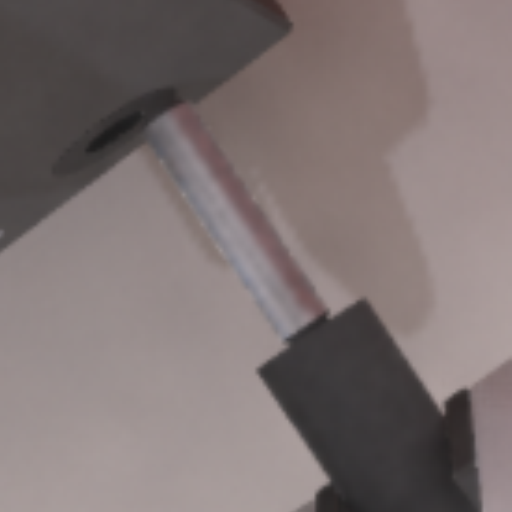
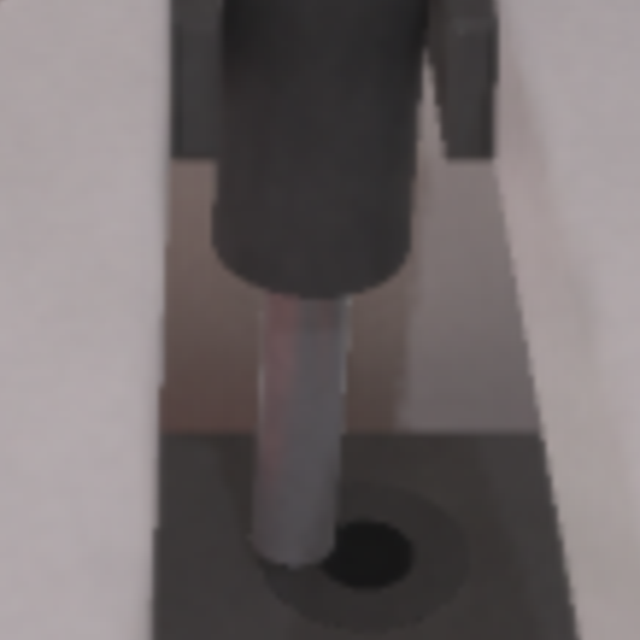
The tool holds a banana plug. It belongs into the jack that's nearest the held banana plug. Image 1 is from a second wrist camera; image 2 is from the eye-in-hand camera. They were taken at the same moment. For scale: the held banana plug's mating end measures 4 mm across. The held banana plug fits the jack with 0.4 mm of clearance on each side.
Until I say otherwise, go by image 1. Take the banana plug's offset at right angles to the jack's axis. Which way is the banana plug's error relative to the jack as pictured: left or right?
Right
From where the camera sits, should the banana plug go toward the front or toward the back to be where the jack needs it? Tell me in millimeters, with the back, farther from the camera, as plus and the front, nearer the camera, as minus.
+0.9 mm
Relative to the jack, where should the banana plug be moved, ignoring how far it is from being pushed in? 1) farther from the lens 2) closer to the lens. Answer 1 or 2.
1
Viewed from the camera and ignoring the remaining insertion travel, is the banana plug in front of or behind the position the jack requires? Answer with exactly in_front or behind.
in_front
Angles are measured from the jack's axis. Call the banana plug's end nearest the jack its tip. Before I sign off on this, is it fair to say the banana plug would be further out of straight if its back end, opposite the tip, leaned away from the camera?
Yes
